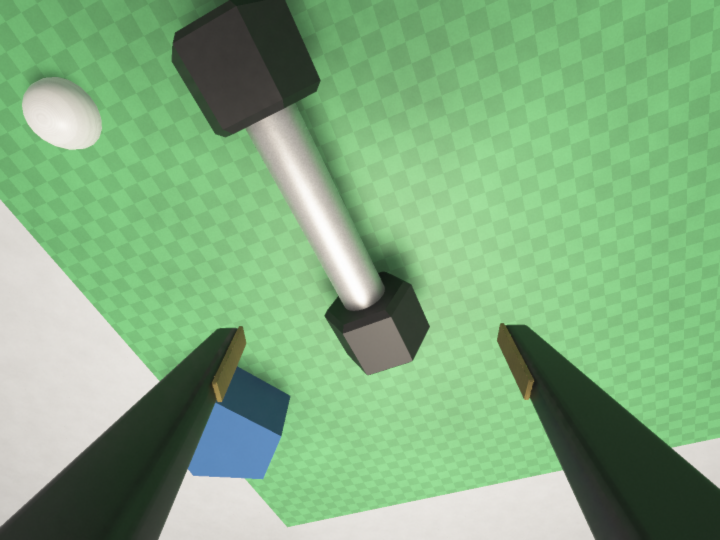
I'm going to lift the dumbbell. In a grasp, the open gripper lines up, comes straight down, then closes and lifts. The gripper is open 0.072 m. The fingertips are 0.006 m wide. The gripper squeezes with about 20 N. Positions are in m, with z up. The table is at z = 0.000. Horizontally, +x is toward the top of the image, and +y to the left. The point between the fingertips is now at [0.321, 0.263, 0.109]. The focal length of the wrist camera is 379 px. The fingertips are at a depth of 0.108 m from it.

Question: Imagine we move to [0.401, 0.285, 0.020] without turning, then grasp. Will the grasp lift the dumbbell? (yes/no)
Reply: no
